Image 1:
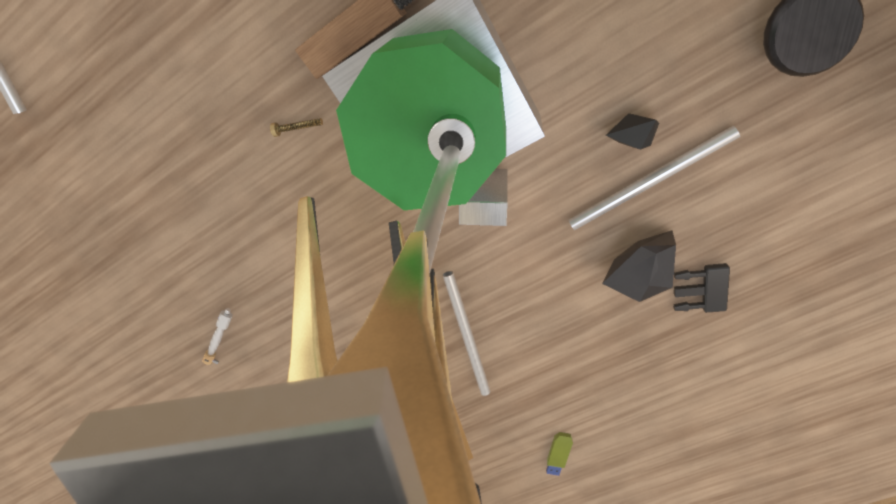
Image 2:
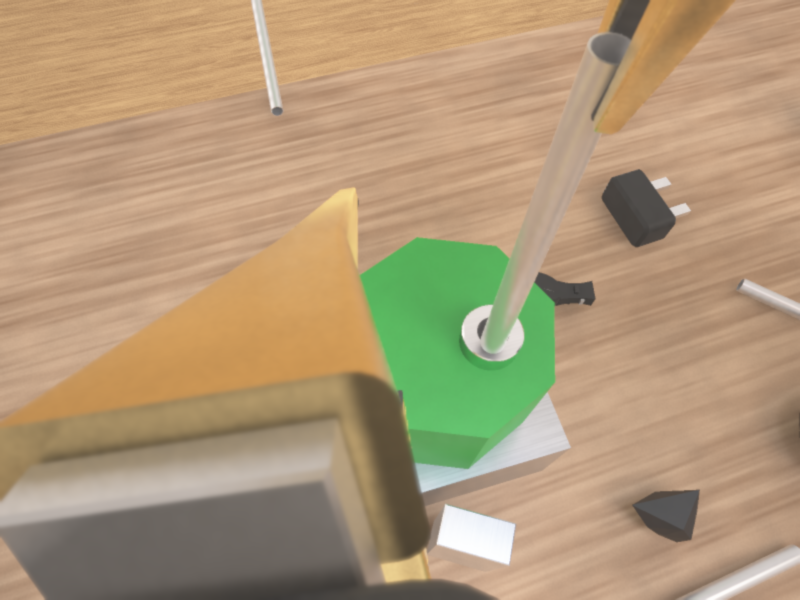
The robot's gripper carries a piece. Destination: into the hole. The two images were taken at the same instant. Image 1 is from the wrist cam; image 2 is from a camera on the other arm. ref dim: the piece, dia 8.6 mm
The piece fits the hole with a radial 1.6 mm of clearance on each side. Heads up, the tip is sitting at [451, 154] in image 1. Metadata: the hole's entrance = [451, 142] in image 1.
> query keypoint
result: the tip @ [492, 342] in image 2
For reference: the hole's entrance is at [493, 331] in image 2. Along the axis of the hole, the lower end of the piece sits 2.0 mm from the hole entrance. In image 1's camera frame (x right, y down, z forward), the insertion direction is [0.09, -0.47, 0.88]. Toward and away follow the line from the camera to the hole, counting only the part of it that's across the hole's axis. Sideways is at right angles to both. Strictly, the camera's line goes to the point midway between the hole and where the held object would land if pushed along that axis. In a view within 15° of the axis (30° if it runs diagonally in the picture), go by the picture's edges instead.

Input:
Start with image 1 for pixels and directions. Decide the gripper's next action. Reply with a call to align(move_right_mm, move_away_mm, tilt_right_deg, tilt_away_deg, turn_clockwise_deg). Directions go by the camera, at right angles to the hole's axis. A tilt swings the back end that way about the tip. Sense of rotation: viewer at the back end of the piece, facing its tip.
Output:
align(-1.7, -4.8, 1, 2, 0)
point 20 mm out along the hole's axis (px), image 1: [447, 156]
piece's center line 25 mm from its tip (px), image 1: [446, 170]
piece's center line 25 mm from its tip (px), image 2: [506, 308]
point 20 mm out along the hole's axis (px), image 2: [503, 306]
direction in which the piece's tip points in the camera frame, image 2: [-0.03, 0.49, 0.87]
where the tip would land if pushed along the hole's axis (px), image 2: [491, 344]
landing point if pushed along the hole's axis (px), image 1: [451, 153]
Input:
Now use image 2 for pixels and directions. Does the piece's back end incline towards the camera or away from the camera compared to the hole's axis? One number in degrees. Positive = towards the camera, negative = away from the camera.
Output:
-2
